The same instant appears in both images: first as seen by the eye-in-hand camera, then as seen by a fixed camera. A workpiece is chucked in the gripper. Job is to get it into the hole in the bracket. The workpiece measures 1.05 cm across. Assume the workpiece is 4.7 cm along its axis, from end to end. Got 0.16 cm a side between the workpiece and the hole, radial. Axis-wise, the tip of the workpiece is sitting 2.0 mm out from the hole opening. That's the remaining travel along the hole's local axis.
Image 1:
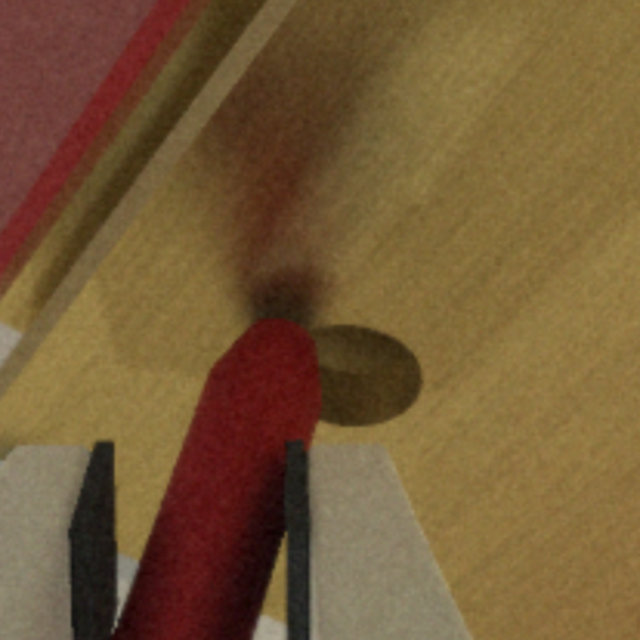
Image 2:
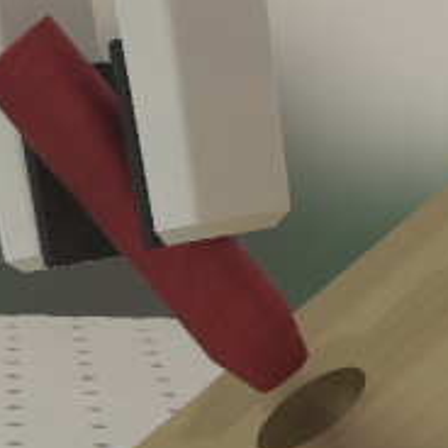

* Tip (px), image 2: (284, 372)
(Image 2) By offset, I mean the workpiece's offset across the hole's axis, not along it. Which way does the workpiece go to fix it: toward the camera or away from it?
Toward the camera, 8 mm.
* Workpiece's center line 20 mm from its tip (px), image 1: (226, 507)
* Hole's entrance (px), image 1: (348, 377)
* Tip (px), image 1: (279, 346)
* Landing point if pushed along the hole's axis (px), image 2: (294, 385)
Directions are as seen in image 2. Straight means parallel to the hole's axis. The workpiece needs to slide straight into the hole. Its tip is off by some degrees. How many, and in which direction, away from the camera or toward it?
7.2 degrees, toward the camera.
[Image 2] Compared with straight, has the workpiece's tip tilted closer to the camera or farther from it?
Closer to the camera.
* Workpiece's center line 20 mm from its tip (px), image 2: (169, 235)
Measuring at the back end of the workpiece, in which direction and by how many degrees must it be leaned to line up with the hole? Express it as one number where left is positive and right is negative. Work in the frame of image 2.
-2.6°
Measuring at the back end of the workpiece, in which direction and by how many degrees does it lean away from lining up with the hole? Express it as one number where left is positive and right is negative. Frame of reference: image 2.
+2.6°
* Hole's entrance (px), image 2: (310, 409)
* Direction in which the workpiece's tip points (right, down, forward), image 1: [0.23, -0.68, 0.70]
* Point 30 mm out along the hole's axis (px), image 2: (145, 193)
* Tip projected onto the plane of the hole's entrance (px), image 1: (282, 331)
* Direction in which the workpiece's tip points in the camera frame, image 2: [0.65, 0.74, 0.16]
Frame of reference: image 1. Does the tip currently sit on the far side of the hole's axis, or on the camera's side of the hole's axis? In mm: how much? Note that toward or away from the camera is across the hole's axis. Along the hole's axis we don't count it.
5 mm to the camera's side
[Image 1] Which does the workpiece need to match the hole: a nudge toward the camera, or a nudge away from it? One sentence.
It needs a nudge away from the camera.
